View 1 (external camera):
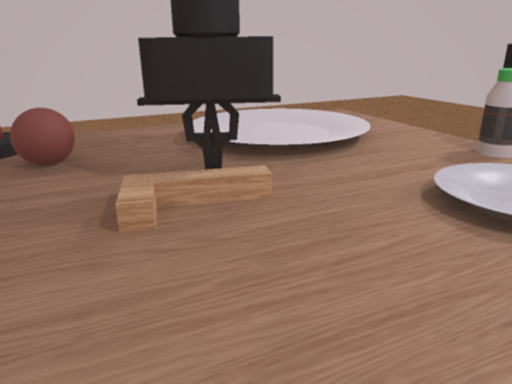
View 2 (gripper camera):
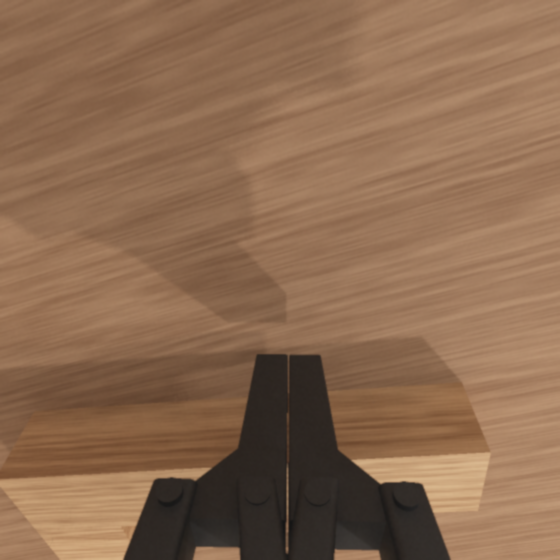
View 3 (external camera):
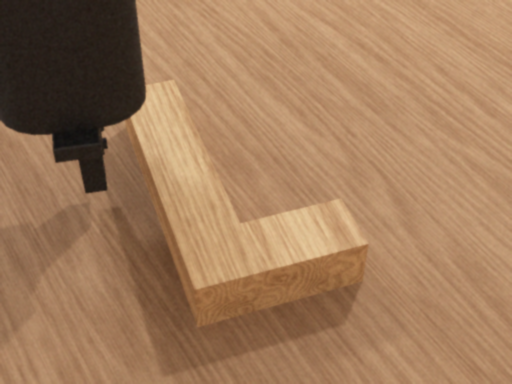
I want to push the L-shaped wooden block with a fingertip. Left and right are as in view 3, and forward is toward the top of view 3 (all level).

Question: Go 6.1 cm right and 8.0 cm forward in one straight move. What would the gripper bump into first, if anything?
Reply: The L-shaped wooden block
